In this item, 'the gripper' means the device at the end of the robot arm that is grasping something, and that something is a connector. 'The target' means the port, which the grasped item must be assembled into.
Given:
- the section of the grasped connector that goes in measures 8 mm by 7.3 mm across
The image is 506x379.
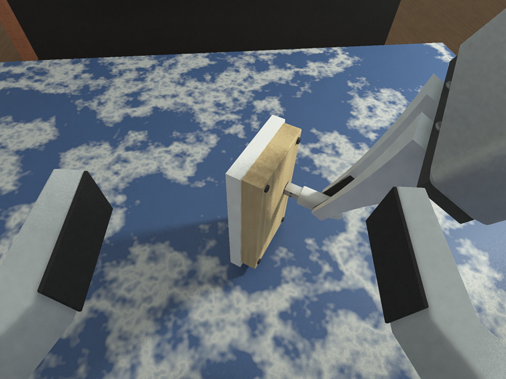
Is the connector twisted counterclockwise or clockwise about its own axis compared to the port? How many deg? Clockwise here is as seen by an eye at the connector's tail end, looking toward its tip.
Unclear from this view: somewhere between 27° clockwise and 17° counterclockwise. I'd look again from closer, or from another side.
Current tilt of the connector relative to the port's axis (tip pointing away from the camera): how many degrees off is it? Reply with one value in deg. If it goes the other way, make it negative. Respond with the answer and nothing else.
0
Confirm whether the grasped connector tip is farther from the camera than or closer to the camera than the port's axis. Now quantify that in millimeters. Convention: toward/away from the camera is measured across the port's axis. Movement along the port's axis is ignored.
Can't tell exactly from this view: somewhere between 5.0 mm closer and 13.0 mm farther. A closer look or another angle would help.
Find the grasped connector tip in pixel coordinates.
[285, 188]
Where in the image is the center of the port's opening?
[285, 188]
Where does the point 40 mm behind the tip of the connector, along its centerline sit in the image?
[336, 209]
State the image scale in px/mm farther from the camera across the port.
0.2
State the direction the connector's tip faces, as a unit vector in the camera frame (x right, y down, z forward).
[-0.88, -0.39, 0.28]
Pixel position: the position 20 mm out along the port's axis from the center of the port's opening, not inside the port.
[310, 198]
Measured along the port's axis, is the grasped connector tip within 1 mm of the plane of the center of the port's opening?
Yes
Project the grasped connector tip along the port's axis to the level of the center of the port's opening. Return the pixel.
[285, 188]
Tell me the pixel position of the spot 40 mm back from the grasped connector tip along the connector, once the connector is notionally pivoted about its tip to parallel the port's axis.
[336, 210]
